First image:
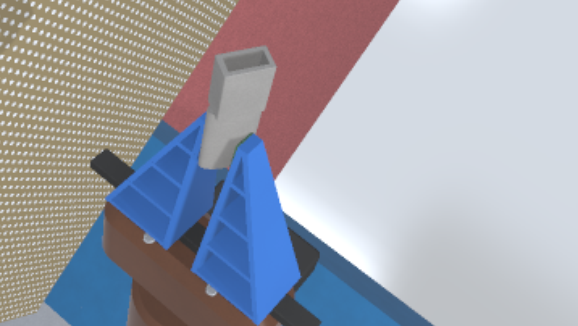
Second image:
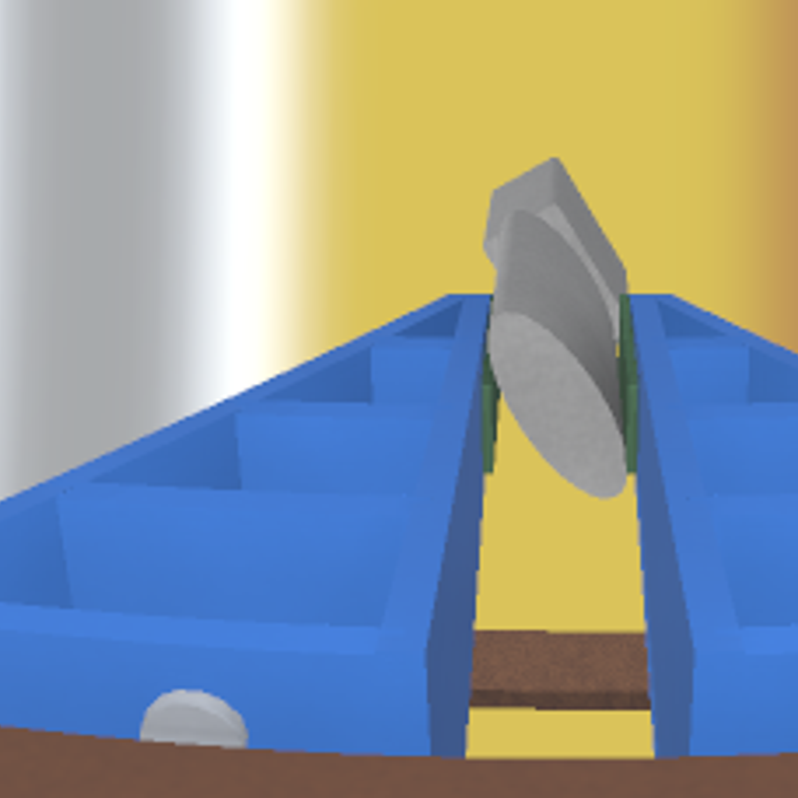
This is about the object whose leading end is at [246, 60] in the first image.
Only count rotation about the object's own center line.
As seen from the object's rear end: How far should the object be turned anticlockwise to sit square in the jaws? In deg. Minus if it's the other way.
-30
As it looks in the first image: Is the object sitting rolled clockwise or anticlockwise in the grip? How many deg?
Clockwise, 30°
